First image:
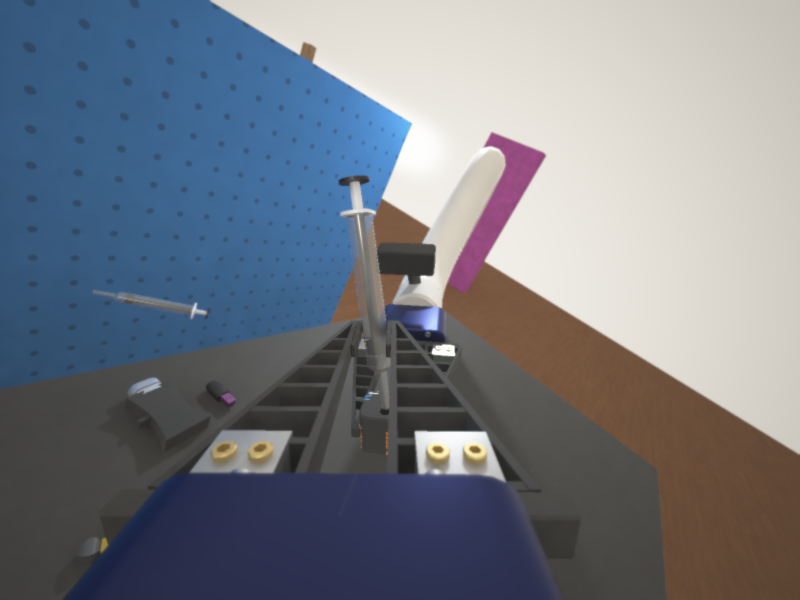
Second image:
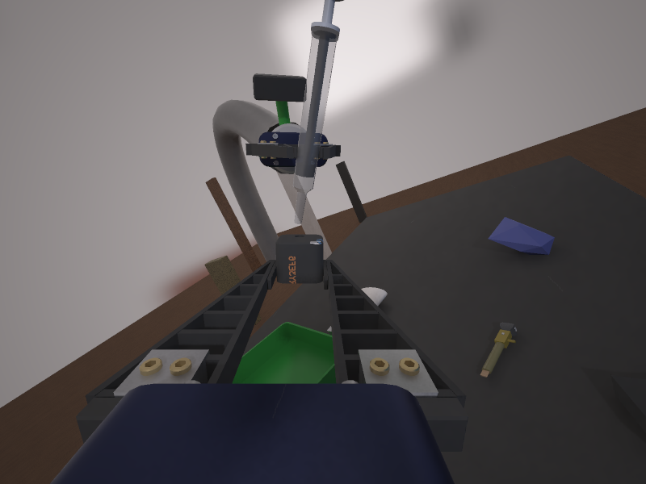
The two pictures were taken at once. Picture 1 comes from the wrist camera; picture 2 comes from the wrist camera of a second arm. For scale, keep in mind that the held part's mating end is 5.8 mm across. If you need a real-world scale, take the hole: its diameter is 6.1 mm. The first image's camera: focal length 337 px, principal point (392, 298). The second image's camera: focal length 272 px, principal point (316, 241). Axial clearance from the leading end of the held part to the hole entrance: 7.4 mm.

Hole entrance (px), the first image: (385, 411)
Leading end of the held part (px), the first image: (385, 407)
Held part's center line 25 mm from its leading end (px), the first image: (379, 361)
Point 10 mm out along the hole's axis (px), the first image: (385, 395)
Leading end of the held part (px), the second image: (297, 222)
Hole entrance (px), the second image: (299, 236)
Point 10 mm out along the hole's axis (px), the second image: (299, 219)
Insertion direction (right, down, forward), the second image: [0.00, 0.97, 0.23]
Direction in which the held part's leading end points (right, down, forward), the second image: [-0.16, 0.90, 0.41]
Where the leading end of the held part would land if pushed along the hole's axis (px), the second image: (298, 234)
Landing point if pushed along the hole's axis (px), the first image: (386, 418)
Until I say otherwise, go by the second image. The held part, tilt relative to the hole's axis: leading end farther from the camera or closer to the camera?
Farther
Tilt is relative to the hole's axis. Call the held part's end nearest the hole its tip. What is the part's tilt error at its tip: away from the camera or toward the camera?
The tip is off by 12° away from the camera.
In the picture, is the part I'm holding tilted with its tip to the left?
Yes
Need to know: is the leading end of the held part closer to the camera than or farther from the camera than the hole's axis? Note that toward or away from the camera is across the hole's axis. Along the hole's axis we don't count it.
Farther
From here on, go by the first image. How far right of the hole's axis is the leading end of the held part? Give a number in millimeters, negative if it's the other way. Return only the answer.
0.3
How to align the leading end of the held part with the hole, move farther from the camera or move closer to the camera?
Farther
